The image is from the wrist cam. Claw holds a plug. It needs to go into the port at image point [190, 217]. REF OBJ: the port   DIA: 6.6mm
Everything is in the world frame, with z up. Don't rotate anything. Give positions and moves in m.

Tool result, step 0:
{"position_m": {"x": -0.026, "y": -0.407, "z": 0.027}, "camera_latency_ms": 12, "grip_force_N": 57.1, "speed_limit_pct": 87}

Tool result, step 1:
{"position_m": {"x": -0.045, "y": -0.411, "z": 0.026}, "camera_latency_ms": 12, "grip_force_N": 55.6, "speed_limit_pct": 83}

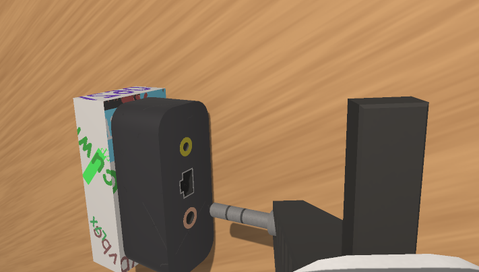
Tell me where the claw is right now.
{"x": -0.045, "y": -0.411, "z": 0.026}

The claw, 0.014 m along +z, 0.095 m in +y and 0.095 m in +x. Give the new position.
{"x": 0.050, "y": -0.316, "z": 0.040}
